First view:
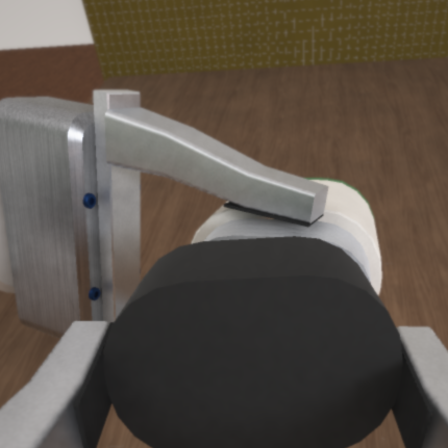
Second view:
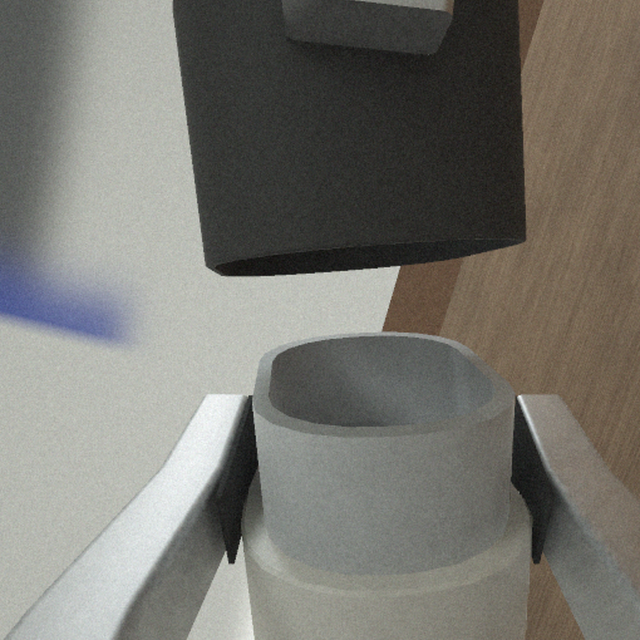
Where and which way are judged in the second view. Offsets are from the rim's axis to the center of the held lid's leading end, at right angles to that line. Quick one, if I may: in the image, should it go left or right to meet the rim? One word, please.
right

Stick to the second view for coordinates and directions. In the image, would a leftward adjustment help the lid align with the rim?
No

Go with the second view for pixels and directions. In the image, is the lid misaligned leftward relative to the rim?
Yes

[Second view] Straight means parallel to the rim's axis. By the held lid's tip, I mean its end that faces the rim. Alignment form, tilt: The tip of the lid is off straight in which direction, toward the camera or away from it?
The tip is off straight by 9° toward the camera.

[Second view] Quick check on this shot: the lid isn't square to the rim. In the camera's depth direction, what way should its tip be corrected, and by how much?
Away from the camera, 9°

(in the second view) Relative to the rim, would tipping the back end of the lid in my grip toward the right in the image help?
Yes

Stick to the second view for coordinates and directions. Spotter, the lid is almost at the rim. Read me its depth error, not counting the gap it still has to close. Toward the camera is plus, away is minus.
+2.8 mm

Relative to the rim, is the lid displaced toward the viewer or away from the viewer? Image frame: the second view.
Toward the viewer
